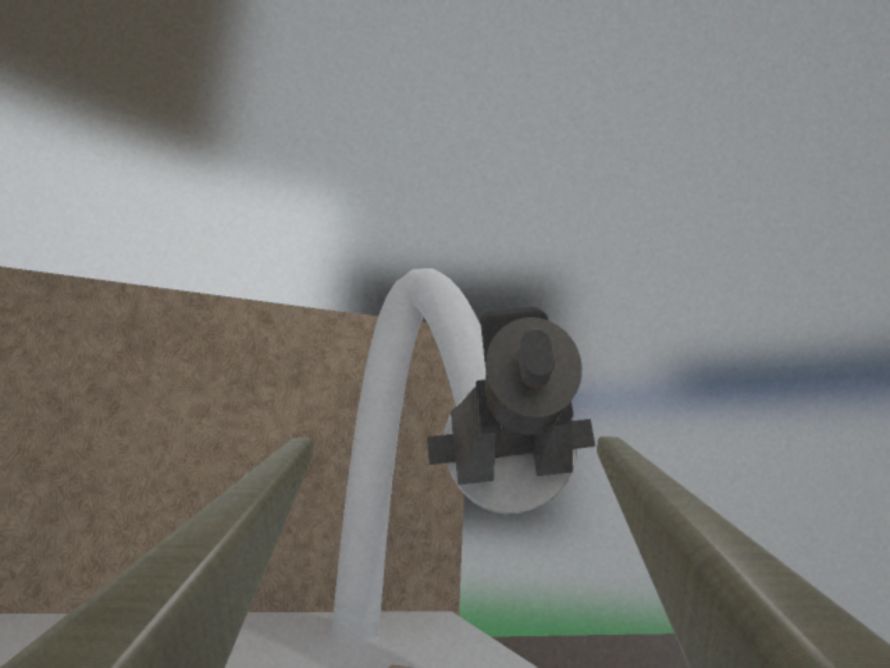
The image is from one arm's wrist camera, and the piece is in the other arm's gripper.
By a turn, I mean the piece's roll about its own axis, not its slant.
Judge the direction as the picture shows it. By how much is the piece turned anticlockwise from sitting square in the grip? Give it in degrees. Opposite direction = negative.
1.3

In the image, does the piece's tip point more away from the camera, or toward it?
Toward

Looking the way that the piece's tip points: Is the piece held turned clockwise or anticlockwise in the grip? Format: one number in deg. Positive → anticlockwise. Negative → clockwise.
-1.3

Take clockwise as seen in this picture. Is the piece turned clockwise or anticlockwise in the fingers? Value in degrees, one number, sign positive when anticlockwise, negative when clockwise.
1.3
